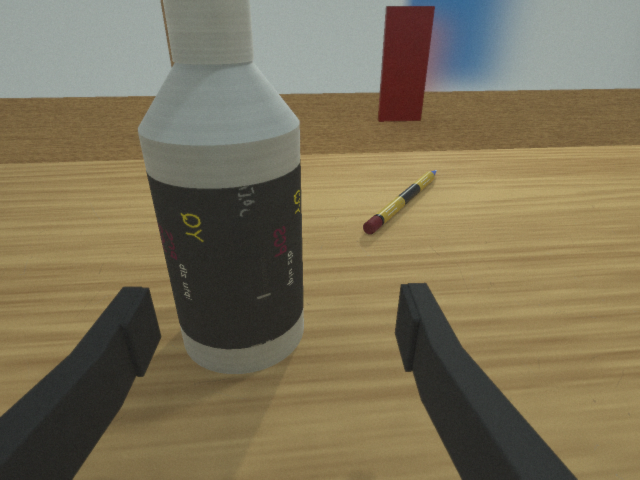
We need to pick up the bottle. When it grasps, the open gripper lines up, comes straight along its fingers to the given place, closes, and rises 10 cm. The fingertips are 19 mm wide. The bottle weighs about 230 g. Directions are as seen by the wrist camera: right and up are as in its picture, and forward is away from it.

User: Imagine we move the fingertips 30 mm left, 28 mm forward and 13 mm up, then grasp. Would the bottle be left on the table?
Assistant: Yes

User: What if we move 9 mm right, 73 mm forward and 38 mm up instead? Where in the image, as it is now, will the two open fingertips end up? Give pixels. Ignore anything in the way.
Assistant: [237, 207] and [388, 205]

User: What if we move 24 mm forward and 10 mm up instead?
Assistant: [182, 271] and [384, 268]

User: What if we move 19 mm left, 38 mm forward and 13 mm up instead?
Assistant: [147, 261] and [332, 259]

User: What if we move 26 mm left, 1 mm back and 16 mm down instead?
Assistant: [67, 365] and [311, 361]

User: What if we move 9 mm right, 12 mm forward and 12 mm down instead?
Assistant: [196, 343] and [416, 339]

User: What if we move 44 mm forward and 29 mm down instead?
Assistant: [199, 365] and [377, 362]

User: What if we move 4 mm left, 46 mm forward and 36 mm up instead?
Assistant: [190, 204] and [365, 203]

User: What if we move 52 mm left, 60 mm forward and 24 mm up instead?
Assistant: [94, 234] and [257, 233]
